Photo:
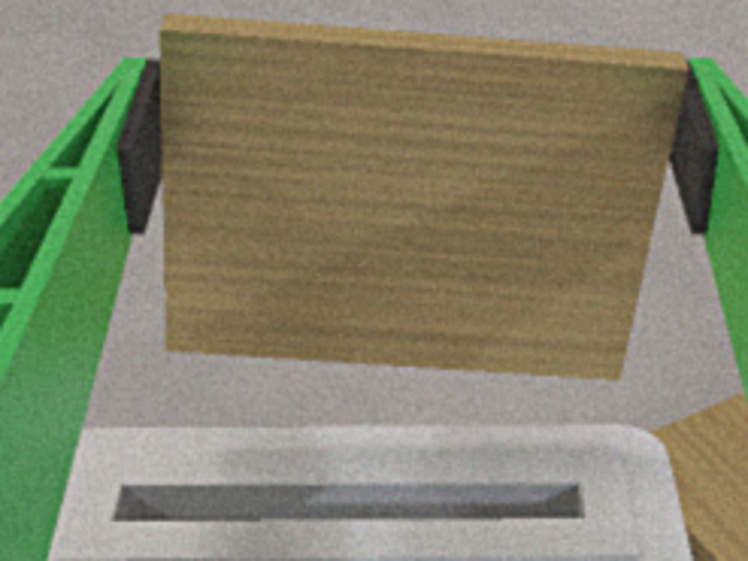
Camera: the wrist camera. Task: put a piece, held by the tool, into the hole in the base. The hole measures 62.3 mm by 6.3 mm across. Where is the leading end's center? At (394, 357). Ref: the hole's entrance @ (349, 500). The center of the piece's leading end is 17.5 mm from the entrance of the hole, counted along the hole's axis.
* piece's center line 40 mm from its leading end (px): (420, 98)
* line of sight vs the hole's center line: 43 deg
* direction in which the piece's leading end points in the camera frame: [-0.08, 0.85, 0.52]
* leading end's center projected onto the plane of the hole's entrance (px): (395, 452)
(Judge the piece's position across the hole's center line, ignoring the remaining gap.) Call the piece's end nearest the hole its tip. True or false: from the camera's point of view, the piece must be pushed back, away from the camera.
False
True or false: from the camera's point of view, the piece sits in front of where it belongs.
False
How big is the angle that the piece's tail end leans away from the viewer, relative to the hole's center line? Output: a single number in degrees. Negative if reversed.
0
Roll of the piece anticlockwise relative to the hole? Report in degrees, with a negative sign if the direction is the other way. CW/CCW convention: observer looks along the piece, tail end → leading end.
0
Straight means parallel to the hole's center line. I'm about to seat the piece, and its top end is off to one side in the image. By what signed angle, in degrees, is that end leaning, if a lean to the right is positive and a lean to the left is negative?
5°
